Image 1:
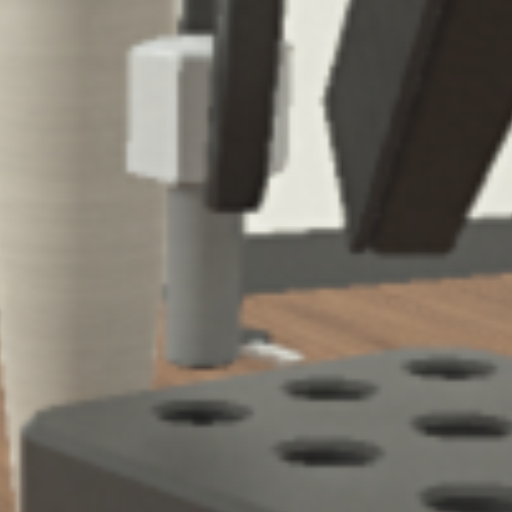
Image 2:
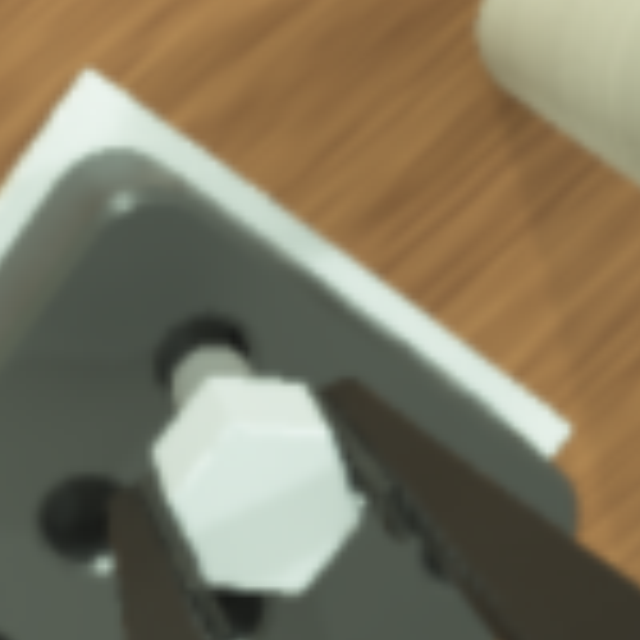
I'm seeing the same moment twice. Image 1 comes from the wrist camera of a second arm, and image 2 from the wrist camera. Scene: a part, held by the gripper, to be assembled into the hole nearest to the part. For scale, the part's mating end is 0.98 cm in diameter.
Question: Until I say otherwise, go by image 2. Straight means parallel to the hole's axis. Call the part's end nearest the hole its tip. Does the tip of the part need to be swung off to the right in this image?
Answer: No.
